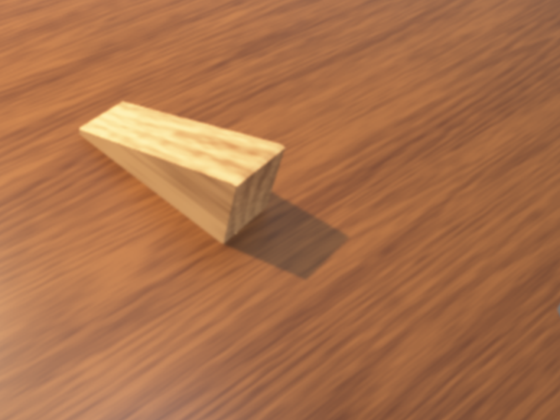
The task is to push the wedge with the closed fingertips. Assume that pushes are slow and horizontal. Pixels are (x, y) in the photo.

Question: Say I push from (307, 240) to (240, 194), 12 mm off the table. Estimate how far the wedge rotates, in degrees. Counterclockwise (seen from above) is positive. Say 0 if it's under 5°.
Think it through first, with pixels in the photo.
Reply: In the photo, it goes mostly left.
The center of mass is at (189, 163). Projected to the push's height, it's at (190, 159).
The push's line passes through the center of mass.
Pushing left, through the center of mass, slides it with almost no turn.
Answer: 0
